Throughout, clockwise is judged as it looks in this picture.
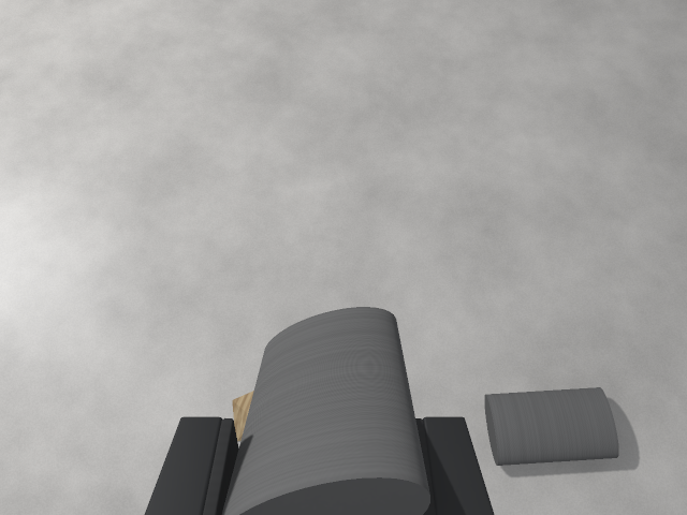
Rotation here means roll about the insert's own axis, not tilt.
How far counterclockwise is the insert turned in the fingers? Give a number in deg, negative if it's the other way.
18
